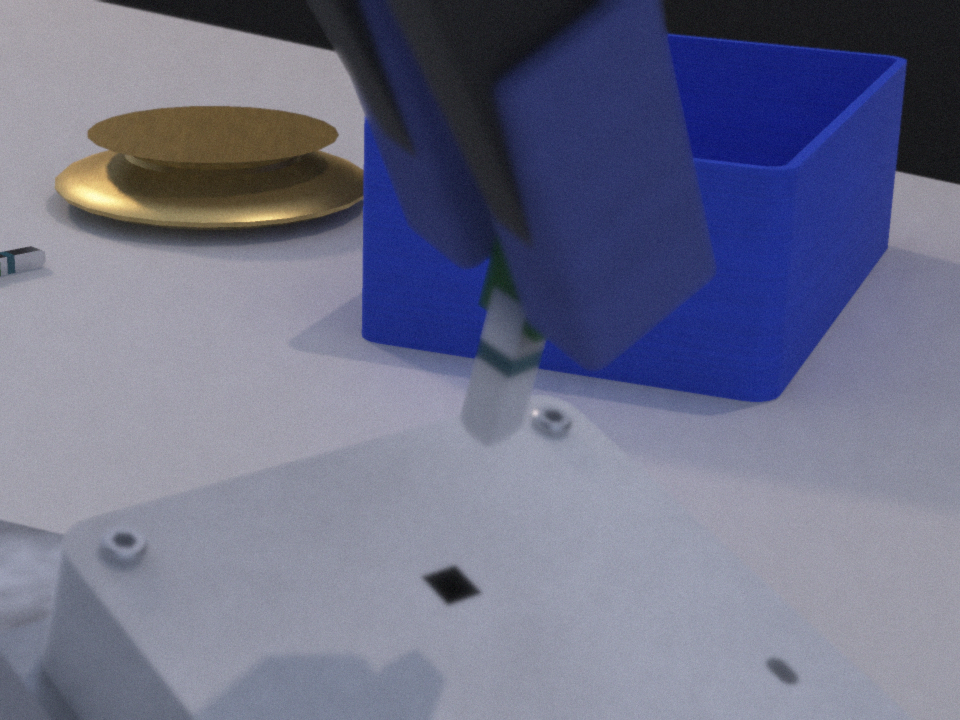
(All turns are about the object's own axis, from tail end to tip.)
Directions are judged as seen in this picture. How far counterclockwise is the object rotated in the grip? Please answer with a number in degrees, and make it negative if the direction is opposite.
7

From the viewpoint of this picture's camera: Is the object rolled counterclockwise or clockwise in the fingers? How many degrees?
Counterclockwise, 7°
